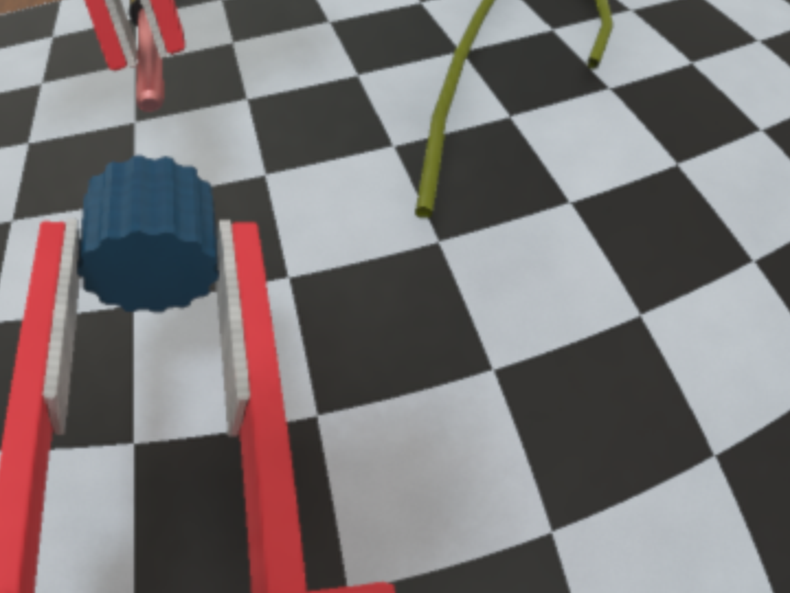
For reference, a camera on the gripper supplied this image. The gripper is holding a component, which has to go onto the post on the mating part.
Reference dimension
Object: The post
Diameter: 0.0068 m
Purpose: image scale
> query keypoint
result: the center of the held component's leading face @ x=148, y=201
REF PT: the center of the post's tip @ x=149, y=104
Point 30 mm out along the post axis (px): x=148, y=193
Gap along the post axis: 32.3 mm
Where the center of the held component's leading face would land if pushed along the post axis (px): x=149, y=104
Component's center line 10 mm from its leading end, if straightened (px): x=148, y=237
